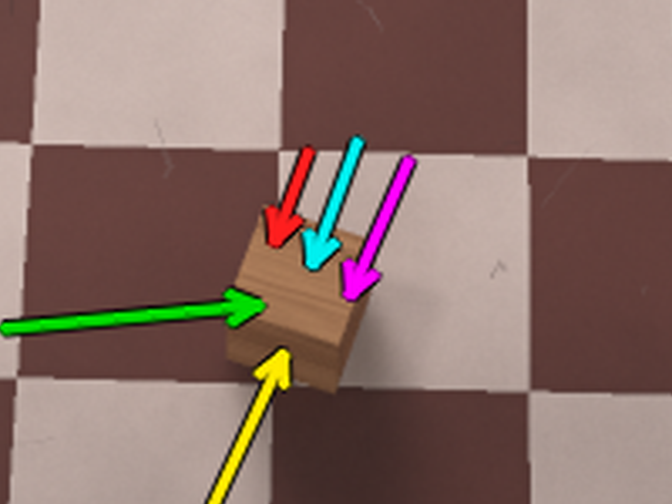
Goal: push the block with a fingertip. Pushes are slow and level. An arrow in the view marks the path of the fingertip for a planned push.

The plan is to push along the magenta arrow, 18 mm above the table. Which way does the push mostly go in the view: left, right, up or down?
down

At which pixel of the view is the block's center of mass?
(300, 300)

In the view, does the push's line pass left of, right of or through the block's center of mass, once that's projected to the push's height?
Right of it

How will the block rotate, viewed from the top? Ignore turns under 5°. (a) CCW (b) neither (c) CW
c
